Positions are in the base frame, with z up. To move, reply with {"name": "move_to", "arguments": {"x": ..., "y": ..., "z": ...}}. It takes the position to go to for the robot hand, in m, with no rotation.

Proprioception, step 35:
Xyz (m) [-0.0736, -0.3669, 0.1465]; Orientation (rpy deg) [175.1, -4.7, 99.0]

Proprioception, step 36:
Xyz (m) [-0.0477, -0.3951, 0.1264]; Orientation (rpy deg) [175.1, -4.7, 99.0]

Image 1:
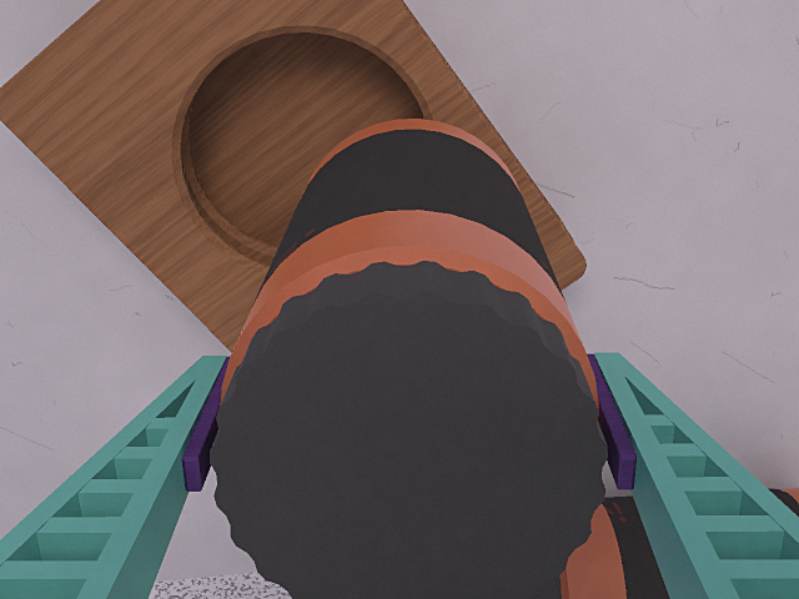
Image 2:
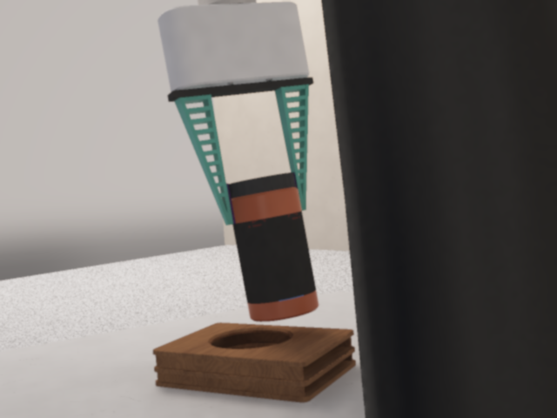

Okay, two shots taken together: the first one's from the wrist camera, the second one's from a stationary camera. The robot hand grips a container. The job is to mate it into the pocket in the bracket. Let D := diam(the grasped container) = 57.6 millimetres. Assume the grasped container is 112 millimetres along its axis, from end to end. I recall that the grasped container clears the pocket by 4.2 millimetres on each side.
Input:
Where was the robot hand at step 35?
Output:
[-0.0736, -0.3669, 0.1465]
